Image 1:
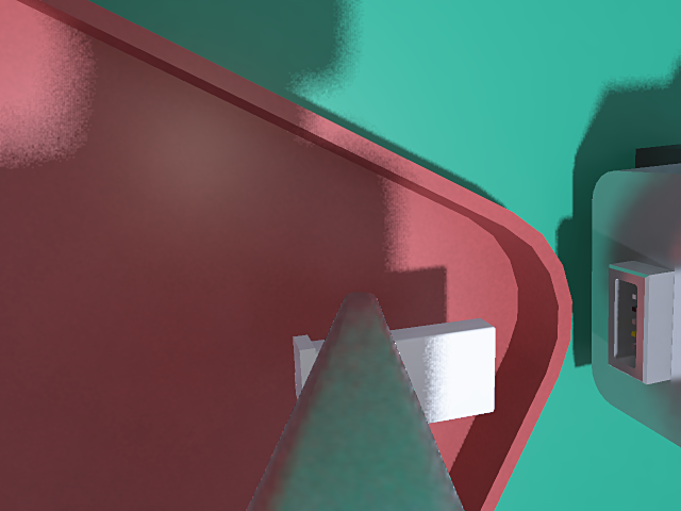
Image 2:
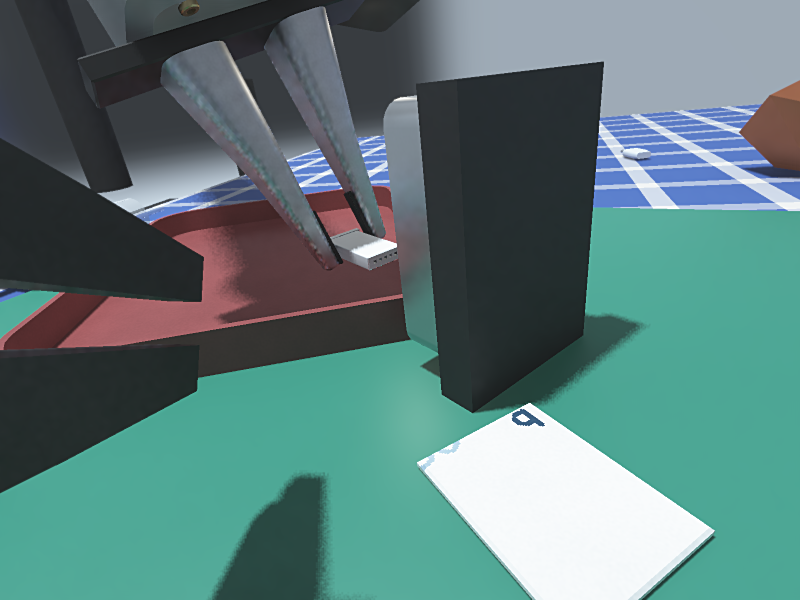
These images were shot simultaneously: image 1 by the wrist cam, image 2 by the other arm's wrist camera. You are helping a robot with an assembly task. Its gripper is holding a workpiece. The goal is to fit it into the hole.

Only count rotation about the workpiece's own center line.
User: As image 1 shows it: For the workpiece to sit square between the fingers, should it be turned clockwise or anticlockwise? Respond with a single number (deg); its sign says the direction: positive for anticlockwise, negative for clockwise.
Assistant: -11
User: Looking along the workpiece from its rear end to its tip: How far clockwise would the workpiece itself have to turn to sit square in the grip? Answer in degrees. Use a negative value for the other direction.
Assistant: 11
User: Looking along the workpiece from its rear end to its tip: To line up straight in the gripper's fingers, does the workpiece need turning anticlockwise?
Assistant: No
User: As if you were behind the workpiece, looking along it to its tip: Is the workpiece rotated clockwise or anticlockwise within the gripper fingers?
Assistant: Anticlockwise
